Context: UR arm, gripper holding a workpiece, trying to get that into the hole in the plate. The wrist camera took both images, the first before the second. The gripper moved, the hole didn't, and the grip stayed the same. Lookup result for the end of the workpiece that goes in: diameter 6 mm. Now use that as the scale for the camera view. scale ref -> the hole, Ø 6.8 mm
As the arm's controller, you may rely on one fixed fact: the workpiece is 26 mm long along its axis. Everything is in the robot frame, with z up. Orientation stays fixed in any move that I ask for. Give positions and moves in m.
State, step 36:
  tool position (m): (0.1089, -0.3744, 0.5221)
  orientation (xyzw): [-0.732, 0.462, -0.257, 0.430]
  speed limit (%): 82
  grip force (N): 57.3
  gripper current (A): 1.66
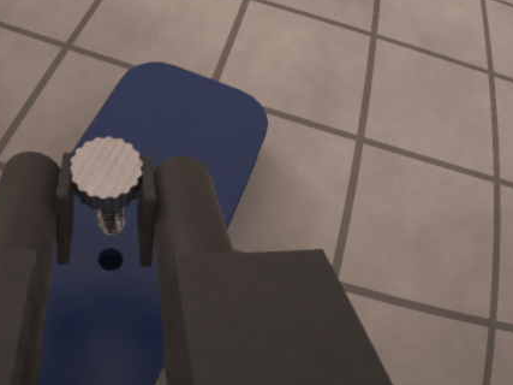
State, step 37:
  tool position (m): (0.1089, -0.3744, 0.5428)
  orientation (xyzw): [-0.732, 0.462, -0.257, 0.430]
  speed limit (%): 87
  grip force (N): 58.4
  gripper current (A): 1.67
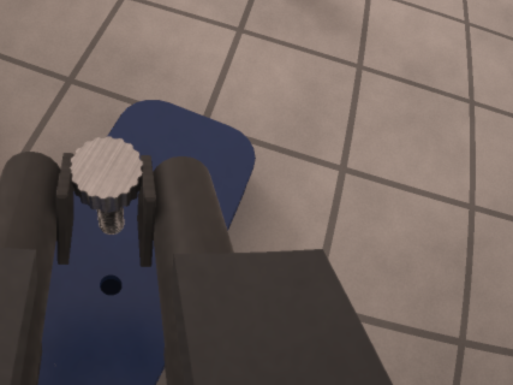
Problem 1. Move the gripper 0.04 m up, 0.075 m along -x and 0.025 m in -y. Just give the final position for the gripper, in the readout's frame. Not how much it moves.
(0.0339, -0.3994, 0.5828)
